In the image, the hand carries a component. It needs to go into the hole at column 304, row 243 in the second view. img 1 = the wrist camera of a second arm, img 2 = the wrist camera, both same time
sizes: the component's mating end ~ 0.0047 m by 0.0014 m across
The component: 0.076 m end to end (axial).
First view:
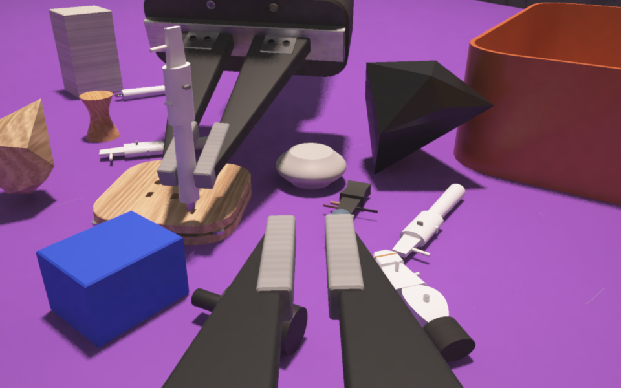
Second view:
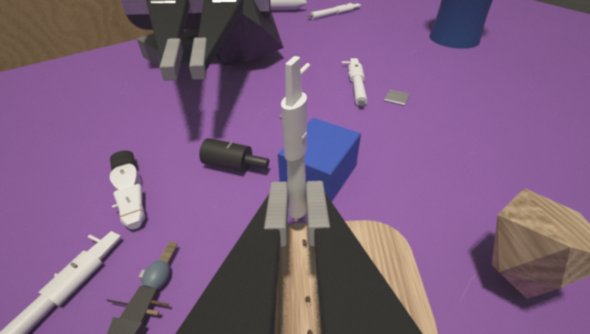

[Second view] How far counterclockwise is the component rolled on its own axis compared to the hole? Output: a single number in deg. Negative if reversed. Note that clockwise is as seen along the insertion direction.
-28
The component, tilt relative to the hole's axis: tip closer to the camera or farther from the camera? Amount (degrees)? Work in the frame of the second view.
Closer, 1°
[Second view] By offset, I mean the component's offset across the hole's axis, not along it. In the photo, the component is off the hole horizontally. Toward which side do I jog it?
The right side
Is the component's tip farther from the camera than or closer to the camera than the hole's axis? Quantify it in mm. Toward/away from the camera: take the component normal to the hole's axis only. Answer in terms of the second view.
Farther, 9.5 mm
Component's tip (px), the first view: (190, 210)
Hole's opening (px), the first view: (192, 211)
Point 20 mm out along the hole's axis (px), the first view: (188, 170)
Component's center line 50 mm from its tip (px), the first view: (179, 97)
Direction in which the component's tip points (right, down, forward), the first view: [-0.02, 0.88, 0.47]
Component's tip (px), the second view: (297, 218)
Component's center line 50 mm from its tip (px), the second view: (295, 130)
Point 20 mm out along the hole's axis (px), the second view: (304, 216)
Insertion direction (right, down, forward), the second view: [0.01, 0.73, 0.69]
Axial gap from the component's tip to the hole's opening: 6.0 mm
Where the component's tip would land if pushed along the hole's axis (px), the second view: (297, 226)
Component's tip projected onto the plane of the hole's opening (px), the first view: (192, 222)
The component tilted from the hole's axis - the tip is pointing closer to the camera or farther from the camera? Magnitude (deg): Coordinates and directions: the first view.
Farther, 1°
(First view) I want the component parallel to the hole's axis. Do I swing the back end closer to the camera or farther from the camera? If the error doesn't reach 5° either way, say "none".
none
